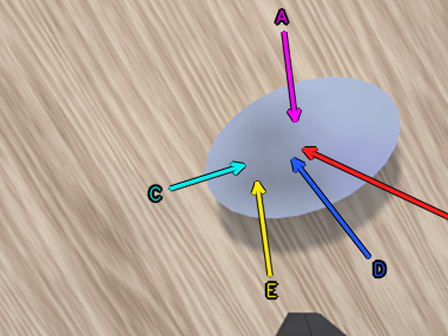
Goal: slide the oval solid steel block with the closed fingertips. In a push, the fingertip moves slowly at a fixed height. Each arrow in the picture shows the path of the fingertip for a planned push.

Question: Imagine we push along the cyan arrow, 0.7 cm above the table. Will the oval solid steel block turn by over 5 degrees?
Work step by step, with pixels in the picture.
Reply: The push goes from (171, 188) to (242, 165).
In the picture, it goes mostly right.
The center of mass is at (300, 148).
The push's line passes through the center of mass.
Pushing right, through the center of mass, slides it with almost no turn.
Answer: No
